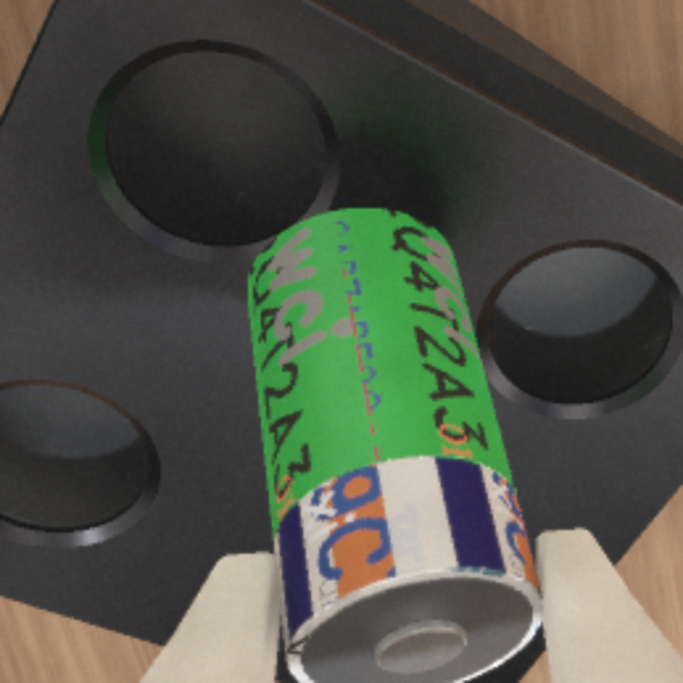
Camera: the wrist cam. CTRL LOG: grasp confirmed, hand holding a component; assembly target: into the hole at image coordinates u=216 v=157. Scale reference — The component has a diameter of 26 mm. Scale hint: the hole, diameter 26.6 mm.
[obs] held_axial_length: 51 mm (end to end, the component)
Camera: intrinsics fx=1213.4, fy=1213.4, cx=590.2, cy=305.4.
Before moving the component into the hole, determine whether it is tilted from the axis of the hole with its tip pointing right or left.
Left
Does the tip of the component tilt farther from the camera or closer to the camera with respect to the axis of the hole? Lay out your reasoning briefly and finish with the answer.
Tip at [353, 281]
50 mm back along its center line: [419, 640]
If it were straight, that would be at [340, 556]
The difference has a component of 97.9 px farther from the camera
At about 7.78 px/mm, that's 97.9 / 7.78 = 12.6 mm
Its tail end leans asin(12.6 / 50) = 15° that way, so its tip points closer to the camera
So: Closer
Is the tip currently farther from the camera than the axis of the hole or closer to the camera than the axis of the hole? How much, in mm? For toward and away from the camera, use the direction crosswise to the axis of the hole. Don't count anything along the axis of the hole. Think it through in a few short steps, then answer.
Tip at [353, 281], hole at [216, 157]
Gap along the axis ≈ 8.1 mm
Pushed straight in, it lands at [355, 250]
Its miss has a component of 69.3 px farther from the camera
Scale that way ≈ 6.97 px/mm
Offset = 69.3 / 6.97 = 9.9 mm
So: 9.9 mm farther
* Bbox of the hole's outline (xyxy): [103, 55, 325, 250]
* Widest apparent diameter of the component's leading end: 209 px
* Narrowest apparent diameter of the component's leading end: 140 px
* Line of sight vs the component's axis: 47 degrees
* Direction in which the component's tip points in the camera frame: [-0.26, -0.73, 0.63]
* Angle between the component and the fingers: 22 degrees
